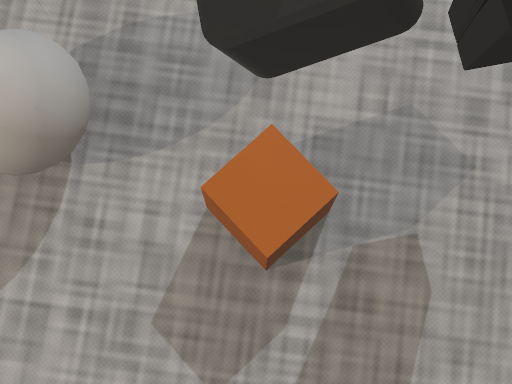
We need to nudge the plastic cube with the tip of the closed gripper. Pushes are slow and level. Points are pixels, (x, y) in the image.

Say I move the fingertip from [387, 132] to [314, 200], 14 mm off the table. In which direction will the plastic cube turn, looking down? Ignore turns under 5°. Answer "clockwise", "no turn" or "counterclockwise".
clockwise
